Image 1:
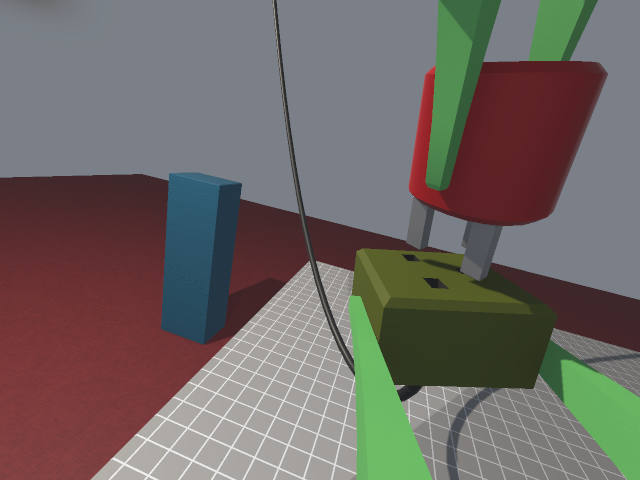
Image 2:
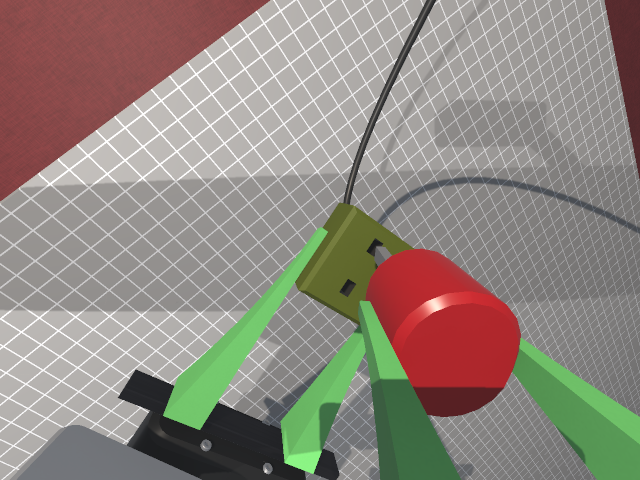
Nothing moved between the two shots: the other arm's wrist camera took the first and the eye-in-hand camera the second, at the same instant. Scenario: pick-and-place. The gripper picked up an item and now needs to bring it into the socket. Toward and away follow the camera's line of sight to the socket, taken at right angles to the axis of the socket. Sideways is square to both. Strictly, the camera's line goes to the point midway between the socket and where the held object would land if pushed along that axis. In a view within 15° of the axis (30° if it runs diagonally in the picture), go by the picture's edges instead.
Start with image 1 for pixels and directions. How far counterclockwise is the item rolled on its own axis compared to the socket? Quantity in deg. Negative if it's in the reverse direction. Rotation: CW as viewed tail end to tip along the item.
31.3
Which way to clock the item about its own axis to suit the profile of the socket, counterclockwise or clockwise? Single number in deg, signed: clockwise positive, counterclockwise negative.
31.3
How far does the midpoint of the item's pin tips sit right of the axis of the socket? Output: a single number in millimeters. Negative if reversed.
2
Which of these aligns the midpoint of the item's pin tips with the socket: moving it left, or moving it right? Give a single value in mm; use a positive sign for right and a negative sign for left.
-2
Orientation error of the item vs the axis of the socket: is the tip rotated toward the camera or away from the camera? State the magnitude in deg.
away, 12.0°
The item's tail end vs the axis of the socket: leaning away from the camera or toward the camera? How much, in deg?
toward, 12.0°
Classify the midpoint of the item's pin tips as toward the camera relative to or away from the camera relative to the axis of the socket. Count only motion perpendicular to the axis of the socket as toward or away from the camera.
away
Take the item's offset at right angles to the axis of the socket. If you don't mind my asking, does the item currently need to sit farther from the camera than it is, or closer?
closer
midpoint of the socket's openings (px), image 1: (449, 270)
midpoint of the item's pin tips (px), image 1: (459, 251)
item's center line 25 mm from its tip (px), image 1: (477, 181)
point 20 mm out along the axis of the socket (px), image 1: (461, 211)
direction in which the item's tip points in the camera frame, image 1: [-0.01, 0.88, 0.47]
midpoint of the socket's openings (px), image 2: (377, 278)
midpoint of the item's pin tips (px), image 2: (397, 277)
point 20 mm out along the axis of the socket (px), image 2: (397, 293)
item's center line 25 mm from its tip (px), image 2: (416, 305)
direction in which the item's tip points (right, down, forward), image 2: [-0.05, -0.30, 0.95]
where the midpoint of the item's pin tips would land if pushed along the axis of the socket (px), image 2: (391, 273)
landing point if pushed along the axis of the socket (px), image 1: (456, 265)
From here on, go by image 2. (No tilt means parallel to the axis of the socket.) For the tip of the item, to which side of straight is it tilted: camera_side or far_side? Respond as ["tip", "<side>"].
["tip", "far_side"]
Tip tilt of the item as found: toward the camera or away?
As found, the tip is tilted 4.0° away from the camera.
